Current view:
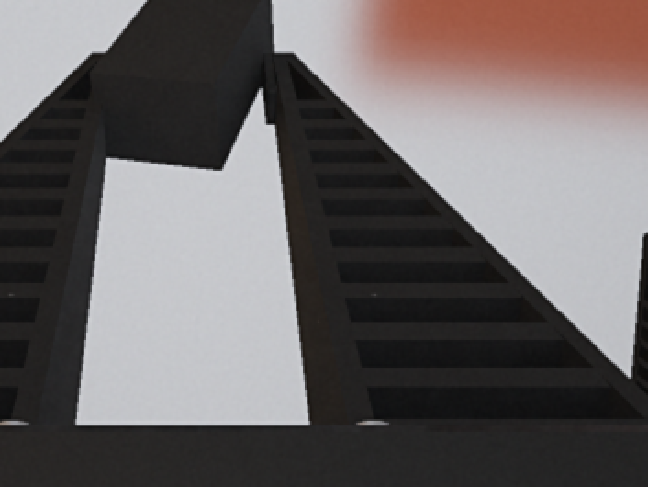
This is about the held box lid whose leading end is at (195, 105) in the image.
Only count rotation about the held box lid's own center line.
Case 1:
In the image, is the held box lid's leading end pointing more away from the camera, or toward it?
Away
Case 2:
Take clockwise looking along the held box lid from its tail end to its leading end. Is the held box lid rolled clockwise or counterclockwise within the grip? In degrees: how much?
18 degrees clockwise
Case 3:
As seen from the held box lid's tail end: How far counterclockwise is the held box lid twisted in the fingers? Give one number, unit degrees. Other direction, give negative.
-18
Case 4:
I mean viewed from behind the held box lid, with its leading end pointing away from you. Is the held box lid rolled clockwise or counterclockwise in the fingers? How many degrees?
18 degrees clockwise
